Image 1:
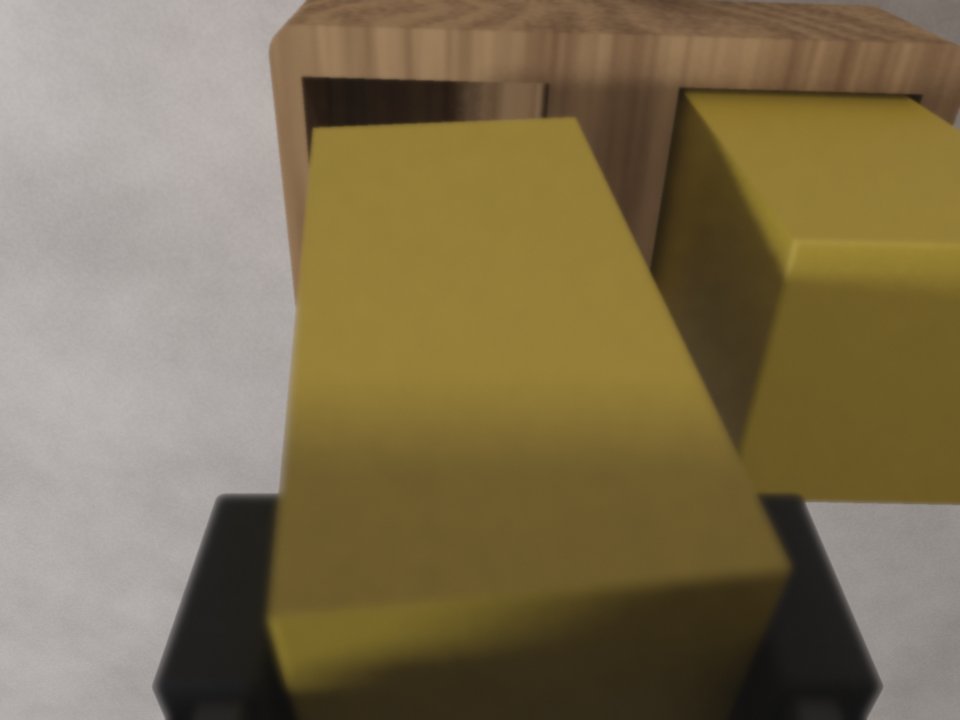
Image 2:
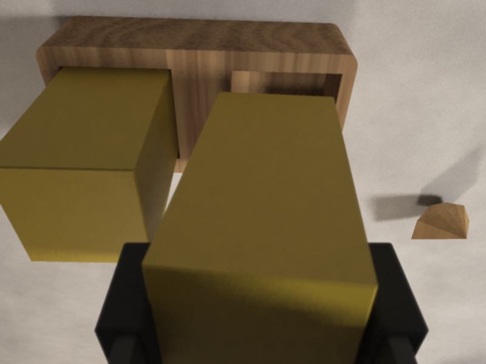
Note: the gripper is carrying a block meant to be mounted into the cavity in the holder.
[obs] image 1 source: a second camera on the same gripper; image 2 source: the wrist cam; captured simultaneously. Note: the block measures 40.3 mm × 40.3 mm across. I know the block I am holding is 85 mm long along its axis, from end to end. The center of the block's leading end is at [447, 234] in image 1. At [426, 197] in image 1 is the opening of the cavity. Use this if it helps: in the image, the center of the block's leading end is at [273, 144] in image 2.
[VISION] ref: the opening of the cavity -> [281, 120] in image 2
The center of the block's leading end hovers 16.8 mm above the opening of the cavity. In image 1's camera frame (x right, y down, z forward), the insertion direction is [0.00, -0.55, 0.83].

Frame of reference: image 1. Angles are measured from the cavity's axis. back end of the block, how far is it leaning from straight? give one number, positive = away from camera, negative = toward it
+6.1°

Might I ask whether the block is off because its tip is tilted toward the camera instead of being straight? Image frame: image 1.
Yes

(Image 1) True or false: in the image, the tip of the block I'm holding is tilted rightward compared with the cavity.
False

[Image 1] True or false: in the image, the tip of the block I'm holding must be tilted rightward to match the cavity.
True

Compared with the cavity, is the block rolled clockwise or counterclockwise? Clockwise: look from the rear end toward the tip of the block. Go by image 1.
Counterclockwise

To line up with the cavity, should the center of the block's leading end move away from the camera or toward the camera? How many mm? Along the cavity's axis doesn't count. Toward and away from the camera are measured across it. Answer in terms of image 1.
Away, 0.6 mm
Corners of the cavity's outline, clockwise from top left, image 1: [301, 76], [549, 83], [533, 299], [320, 294]
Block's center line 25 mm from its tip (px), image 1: [462, 324]
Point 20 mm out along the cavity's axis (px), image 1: [420, 243]
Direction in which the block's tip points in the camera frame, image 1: [-0.11, -0.64, 0.76]
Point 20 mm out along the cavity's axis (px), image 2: [285, 148]
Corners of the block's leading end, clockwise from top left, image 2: [220, 92], [332, 97], [318, 189], [223, 183]
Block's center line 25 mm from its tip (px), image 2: [269, 179]
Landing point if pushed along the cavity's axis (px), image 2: [270, 120]
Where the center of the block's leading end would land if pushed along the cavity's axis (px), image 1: [450, 196]
